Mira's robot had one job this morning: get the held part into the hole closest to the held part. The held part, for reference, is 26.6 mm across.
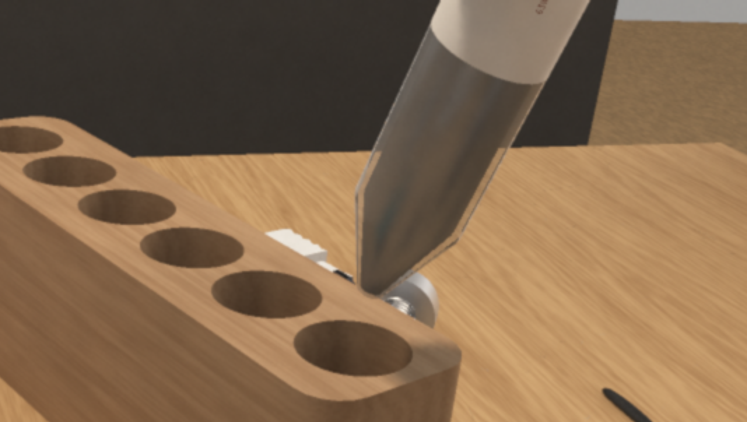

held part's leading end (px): [369, 289]
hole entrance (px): [353, 347]
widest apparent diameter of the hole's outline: 120 px
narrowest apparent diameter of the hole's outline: 55 px
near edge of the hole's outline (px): [349, 375]
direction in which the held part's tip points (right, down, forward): [-0.35, 0.72, 0.59]
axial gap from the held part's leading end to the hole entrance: 18.4 mm
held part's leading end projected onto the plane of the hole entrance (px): [361, 356]
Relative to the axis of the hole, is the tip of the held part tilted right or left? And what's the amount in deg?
left, 16°
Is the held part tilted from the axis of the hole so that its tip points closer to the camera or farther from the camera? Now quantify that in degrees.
farther, 11°
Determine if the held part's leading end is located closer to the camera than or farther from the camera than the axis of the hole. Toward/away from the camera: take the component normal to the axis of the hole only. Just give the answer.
closer
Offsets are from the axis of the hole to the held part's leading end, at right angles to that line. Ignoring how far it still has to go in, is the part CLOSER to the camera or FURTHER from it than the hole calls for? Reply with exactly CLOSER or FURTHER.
CLOSER
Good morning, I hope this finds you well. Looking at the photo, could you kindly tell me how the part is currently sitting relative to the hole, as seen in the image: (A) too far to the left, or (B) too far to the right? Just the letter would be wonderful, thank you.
B
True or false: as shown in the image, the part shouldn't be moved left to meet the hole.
False
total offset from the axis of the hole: 5.2 mm
